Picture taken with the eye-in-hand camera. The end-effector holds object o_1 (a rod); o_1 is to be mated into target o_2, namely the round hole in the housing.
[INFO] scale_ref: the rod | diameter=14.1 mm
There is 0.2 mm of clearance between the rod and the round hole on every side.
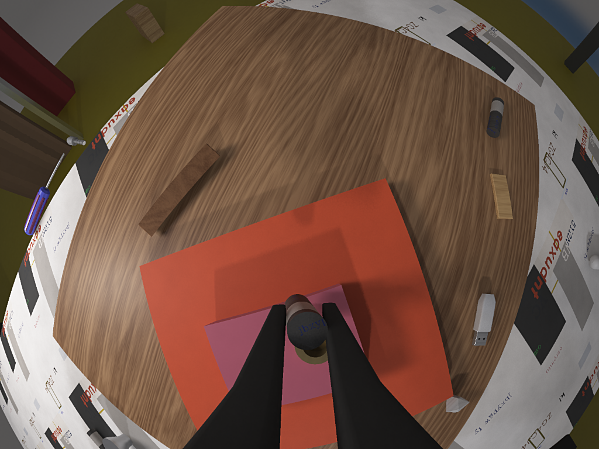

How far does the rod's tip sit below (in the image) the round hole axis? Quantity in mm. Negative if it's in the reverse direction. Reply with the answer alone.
-23

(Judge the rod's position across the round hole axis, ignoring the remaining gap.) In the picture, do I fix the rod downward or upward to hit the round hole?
Fix it downward in the picture.

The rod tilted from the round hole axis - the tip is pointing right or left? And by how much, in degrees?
left, 9.5°

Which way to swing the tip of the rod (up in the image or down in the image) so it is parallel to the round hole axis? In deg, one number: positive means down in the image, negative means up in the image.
1.9

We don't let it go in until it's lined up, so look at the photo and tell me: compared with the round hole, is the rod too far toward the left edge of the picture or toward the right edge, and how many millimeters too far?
Toward the left edge, 10 mm

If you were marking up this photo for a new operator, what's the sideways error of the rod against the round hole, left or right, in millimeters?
Left, 10 mm

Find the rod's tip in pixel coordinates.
(297, 306)

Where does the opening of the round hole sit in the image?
(315, 345)

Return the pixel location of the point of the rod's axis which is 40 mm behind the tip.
(305, 325)

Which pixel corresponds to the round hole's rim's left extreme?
(302, 345)

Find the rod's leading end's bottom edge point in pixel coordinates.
(297, 319)

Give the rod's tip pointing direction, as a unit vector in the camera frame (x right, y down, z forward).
[-0.08, 0.15, 0.99]

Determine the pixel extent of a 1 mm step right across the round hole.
1.8

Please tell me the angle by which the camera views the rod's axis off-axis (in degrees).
11.1°

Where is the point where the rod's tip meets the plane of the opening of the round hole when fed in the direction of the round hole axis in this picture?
(298, 305)

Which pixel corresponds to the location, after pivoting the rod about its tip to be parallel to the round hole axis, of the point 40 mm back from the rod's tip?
(287, 321)
